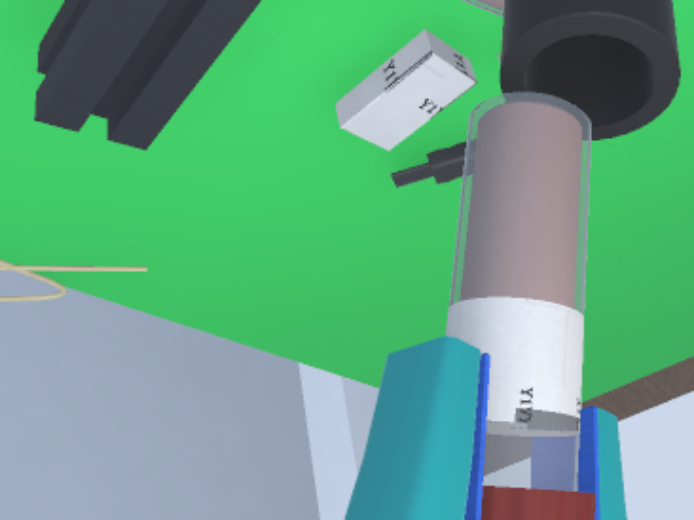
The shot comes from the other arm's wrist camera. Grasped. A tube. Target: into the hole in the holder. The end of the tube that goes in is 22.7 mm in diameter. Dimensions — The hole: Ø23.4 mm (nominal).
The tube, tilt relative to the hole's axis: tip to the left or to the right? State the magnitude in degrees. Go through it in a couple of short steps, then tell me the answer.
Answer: Tip at [530, 121]
50 mm back along its center line: [510, 394]
If it were straight, that would be at [522, 378]
The difference has a component of 15.0 px to the left
At about 6.44 px/mm, that's 15.0 / 6.44 = 2.3 mm
Its back end leans asin(2.3 / 50) = 3° that way, so its tip points to the right
So: 3° right
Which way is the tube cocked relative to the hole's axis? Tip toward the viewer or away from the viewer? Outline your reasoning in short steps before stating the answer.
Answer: If it were straight, the tube would be seen about 49° from end-on
It's seen about 61° from end-on
Its back end leans 61 - 49 = 12° away from the viewer, so its tip points toward the viewer
So: Toward
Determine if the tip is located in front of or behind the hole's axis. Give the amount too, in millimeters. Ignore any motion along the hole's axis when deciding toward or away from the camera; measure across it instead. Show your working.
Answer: Tip at [530, 121], hole at [589, 84]
Gap along the axis ≈ 2.7 mm
Pushed straight in, it lands at [531, 110]
Its miss has a component of 26.2 px away from the viewer
Scale that way ≈ 3.77 px/mm
Offset = 26.2 / 3.77 = 6.9 mm
So: 6.9 mm behind
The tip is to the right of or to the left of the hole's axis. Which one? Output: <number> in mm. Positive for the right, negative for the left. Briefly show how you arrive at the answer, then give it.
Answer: Tip at [530, 121], hole at [589, 84]
Gap along the axis ≈ 2.7 mm
Pushed straight in, it lands at [531, 110]
Its miss has a component of 58.2 px to the left
Scale that way ≈ 5.46 px/mm
Offset = 58.2 / 5.46 = 10.7 mm
So: -10.7
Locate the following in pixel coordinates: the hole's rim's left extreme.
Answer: [524, 84]
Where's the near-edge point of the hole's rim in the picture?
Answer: [592, 34]
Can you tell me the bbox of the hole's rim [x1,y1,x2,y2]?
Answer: [524, 34, 655, 126]
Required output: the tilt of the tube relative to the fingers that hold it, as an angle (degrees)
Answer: 12
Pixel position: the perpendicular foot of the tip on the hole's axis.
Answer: [589, 95]
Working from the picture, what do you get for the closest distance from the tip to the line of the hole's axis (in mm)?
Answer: 12.7
